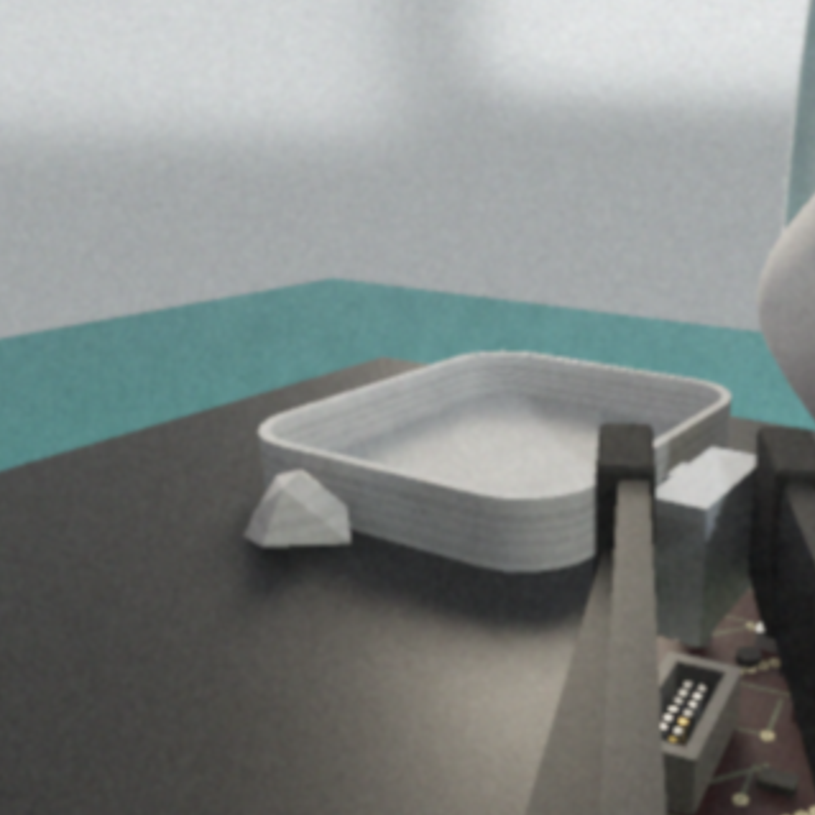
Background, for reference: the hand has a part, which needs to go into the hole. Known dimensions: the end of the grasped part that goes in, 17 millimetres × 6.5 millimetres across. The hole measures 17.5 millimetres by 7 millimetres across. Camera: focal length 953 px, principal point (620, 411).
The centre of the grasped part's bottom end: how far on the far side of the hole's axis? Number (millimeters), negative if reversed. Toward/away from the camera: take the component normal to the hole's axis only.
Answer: -1.8

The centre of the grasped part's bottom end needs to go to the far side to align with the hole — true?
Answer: yes

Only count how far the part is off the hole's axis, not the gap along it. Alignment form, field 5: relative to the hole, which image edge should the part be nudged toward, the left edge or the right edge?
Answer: Left edge

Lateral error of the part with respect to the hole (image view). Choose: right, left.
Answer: Right

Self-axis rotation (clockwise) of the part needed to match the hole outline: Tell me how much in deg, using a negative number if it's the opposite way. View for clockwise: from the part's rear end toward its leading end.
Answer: -6

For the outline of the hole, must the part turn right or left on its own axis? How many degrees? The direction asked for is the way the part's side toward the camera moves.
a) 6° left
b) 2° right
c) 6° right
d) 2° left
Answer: c

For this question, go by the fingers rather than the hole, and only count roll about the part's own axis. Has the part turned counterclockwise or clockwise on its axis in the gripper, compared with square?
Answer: clockwise

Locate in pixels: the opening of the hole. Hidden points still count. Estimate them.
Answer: (681, 700)

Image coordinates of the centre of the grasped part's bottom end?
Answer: (702, 609)

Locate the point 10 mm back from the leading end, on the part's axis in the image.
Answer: (706, 534)

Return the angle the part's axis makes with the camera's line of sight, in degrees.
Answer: 61

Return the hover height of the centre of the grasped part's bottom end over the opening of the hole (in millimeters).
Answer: 14.2

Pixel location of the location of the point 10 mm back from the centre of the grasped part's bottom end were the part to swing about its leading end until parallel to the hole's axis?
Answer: (706, 534)

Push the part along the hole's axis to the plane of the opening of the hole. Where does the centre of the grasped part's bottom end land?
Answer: (697, 710)
